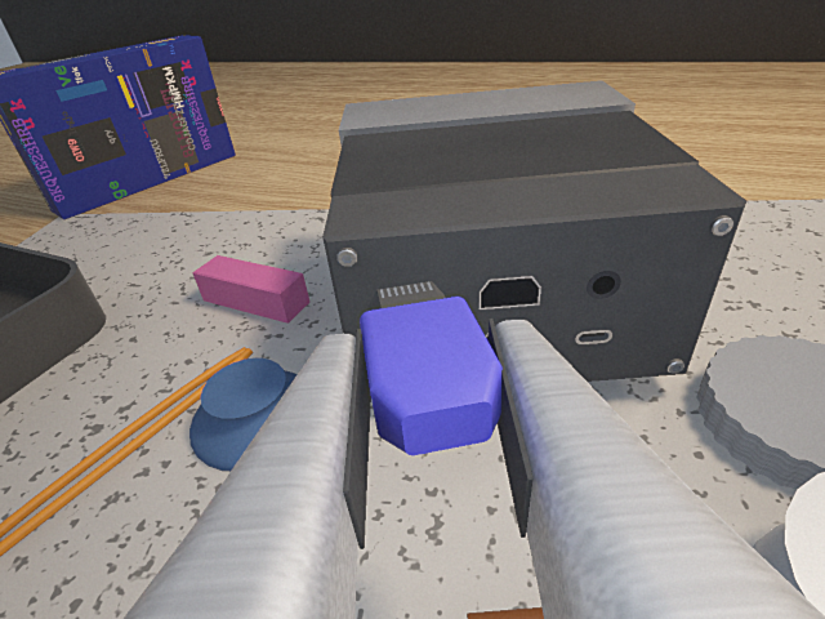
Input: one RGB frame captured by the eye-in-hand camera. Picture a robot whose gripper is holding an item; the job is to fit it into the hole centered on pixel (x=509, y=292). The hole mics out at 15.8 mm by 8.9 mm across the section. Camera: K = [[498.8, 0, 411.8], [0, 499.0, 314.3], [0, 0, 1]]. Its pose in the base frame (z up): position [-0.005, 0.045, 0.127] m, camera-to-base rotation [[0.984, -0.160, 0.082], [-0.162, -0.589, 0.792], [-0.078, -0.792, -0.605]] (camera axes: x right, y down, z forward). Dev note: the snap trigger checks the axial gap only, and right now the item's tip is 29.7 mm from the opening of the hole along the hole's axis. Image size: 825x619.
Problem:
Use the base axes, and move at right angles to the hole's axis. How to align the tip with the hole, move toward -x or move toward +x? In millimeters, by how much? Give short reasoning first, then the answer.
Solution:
Move to the right ≈ 23.9 mm, along [0.98, -0.13, 0.15]
Move away from the viewer ≈ 24.5 mm, along [0.15, -0.02, -0.99]
x: 23.9 × 0.98 + 24.5 × 0.15 = 27.1 mm
Answer: 27.1 mm +x

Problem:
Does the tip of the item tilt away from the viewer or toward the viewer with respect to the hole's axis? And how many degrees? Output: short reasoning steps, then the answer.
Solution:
If it were straight, the item would be seen about 36° from end-on
It's seen about 30° from end-on
Its rear end leans 36 - 30 = 6° toward the viewer, so its tip points away from the viewer
Answer: 6 degrees away

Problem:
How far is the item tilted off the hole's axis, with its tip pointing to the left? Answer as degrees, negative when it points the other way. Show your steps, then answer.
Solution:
Tip at (406, 303)
30 mm back along its center line: (437, 397)
If it were straight, that would be at (410, 418)
The difference has a component of 31.7 px to the right
At about 6.52 px/mm, that's 31.7 / 6.52 = 4.9 mm
Its rear end leans asin(4.9 / 30) = 9° that way, so its tip points to the left
Answer: 9

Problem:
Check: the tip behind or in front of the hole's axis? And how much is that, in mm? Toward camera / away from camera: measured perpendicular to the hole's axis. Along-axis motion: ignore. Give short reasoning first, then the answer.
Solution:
Tip at (406, 303), hole at (509, 292)
Gap along the axis ≈ 29.7 mm
Pushed straight in, it lands at (403, 233)
Its miss has a component of 79.5 px toward the viewer
Scale that way ≈ 3.25 px/mm
Offset = 79.5 / 3.25 = 24.5 mm
Answer: 24.5 mm in front

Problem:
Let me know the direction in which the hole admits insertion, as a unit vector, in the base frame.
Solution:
[0.13, 0.99, 0.00]

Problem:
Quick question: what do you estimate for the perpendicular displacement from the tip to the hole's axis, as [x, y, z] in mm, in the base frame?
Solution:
[27.0, -3.6, -20.7]
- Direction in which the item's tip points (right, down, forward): [-0.17, -0.49, 0.86]
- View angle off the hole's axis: 37 degrees
